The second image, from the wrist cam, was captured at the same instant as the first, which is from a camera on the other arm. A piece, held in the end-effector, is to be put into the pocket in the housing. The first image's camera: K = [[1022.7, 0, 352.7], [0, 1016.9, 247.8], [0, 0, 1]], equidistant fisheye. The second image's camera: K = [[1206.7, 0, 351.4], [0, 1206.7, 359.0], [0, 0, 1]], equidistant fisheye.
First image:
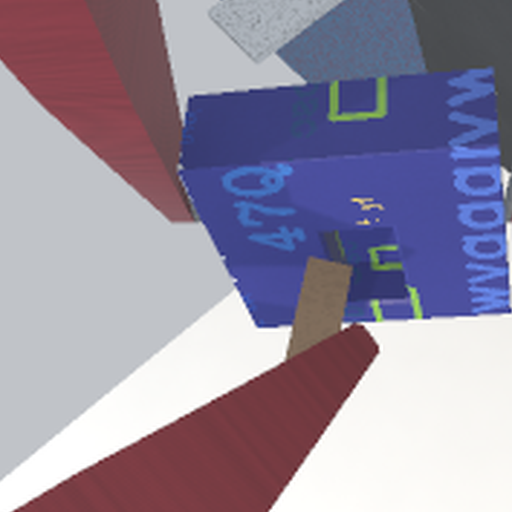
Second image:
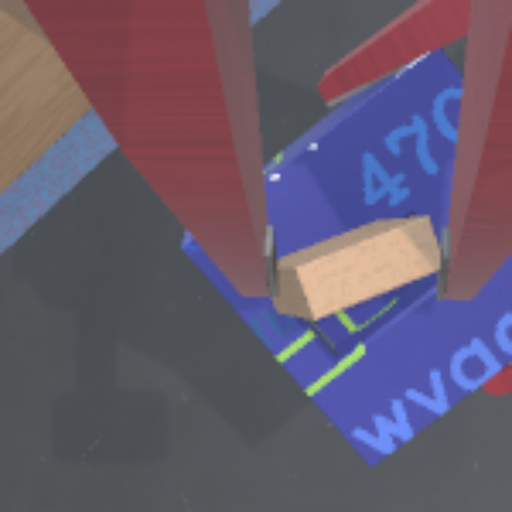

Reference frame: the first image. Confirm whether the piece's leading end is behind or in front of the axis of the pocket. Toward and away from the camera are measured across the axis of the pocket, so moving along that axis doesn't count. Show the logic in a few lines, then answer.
The first image: leading end at [320, 300], pocket at [368, 269]
The second image: leading end at [326, 265], pocket at [374, 290]
Let g be the gap along the axis, d the offset away from the first image's camera, and s the offset to the right in the first image
s ≈ -8.4 mm
In the first image it looks 5.9 mm out along the axis: 0.85 g + 0.52 d + 0.01 s = 5.9
In the second image it looks -5.9 mm across the axis (right is positive): -0.99 d + 0.13 s = -5.9
Solving: g = 4.1 mm, d = 4.9 mm
Answer: Behind

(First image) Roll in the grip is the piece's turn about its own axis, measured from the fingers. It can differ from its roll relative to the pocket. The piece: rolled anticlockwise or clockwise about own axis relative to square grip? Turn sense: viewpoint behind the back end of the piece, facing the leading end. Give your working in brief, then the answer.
Across its leading end, its midline runs from [299, 296] to [341, 305]
Square in the fingers, that would run from [302, 290] to [338, 310]
So it's rolled about 21° anticlockwise
Answer: Anticlockwise

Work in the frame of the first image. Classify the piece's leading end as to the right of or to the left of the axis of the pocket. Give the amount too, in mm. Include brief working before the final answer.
Leading end at [320, 300], pocket at [368, 269]
Gap along the axis ≈ 4.2 mm
Pushed straight in, it lands at [321, 281]
Its miss has a component of 46.4 px to the left
Scale that way ≈ 5.51 px/mm
Offset = 46.4 / 5.51 = 8.4 mm
Answer: Left, 8.4 mm

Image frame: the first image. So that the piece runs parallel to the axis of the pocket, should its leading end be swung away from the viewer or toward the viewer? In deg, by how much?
Toward, 16°

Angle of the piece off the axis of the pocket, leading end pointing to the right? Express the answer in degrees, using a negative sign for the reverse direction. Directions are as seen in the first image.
6

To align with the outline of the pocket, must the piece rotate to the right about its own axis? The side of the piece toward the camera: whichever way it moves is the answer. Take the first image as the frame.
No

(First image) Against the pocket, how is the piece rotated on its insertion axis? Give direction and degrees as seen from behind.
Clockwise 20°
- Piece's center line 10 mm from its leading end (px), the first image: [312, 340]
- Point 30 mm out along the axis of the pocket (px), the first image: [365, 423]
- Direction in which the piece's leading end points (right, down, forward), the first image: [0.12, -0.66, 0.75]
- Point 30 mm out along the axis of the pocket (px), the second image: [393, 343]
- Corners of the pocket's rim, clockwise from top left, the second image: [292, 309], [411, 215], [455, 271], [337, 362]
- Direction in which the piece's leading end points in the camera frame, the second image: [-0.27, -0.08, 0.96]
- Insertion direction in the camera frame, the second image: [-0.07, -0.31, 0.95]
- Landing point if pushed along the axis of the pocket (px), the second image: [325, 260]
